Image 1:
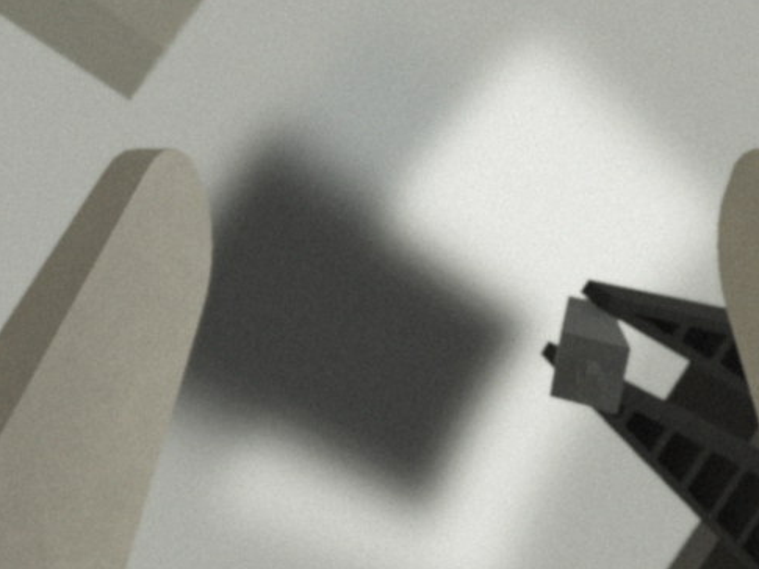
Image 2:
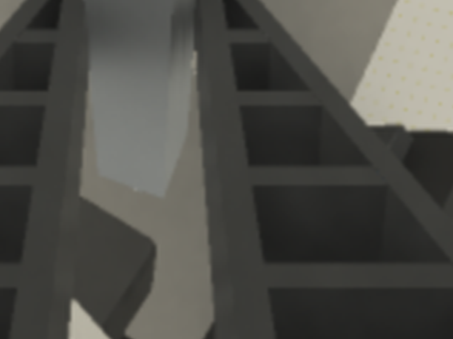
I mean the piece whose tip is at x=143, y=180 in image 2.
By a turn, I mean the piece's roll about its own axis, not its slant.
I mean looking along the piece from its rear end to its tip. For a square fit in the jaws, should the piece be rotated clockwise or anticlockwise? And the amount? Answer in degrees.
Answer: 20 degrees anticlockwise
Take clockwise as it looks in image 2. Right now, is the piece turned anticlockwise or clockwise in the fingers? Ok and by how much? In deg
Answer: 20 degrees clockwise
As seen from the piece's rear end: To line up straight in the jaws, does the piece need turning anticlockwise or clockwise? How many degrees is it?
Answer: 20 degrees anticlockwise
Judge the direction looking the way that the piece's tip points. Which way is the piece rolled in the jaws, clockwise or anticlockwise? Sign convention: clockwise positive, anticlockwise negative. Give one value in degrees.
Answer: 20
